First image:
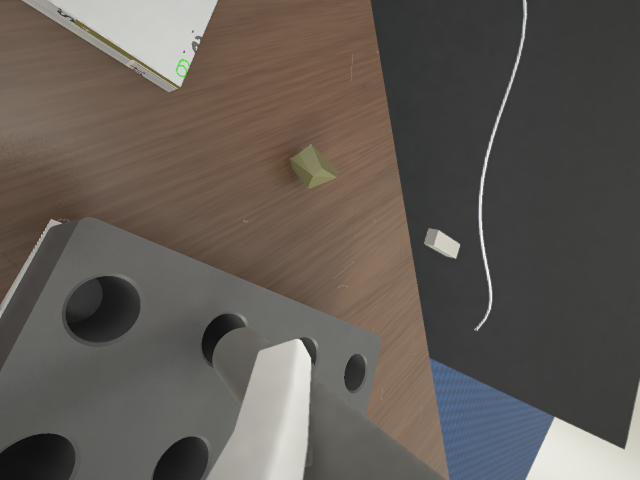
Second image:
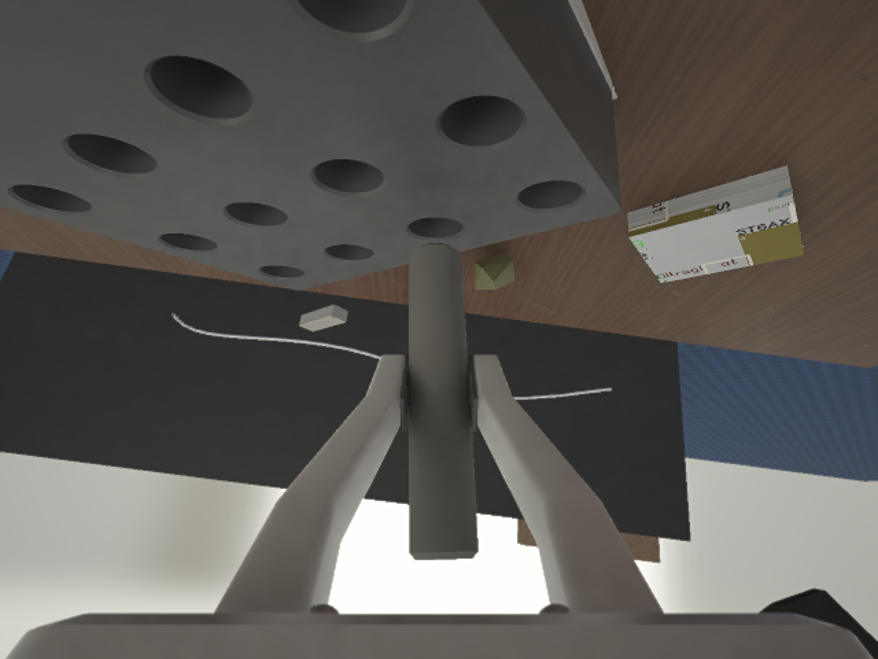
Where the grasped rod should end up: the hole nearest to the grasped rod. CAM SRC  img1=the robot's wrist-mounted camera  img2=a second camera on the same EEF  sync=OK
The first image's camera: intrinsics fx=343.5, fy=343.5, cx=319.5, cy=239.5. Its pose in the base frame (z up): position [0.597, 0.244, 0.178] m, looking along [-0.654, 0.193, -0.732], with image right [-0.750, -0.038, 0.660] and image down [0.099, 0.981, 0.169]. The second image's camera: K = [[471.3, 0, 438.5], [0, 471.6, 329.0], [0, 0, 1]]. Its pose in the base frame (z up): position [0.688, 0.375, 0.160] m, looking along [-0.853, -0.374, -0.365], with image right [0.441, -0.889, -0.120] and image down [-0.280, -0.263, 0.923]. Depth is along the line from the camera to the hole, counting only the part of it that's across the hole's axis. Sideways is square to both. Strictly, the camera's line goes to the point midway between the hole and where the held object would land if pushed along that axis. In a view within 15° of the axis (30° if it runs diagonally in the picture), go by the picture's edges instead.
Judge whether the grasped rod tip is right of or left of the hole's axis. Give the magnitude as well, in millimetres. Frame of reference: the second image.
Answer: Left, 0.2 mm
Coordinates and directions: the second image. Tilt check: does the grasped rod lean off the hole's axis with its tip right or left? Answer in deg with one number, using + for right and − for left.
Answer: -1
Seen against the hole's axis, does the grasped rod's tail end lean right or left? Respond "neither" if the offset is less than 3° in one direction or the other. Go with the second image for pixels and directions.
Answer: neither
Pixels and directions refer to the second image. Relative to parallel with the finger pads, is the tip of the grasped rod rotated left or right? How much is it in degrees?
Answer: Left, 2°
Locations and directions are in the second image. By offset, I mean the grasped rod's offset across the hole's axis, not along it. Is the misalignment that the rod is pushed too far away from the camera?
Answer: No
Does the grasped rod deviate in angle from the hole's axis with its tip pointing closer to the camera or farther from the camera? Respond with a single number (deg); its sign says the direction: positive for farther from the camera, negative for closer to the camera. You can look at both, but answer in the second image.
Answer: 15
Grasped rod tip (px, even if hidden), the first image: (237, 352)
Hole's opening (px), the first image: (227, 339)
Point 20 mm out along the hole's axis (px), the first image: (255, 348)
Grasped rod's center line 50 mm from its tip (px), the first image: (302, 418)
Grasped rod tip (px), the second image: (435, 255)
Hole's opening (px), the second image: (435, 230)
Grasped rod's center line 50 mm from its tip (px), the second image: (438, 375)
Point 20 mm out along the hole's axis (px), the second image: (435, 277)
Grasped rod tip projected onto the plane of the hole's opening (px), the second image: (435, 226)
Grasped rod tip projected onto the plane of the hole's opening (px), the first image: (220, 346)
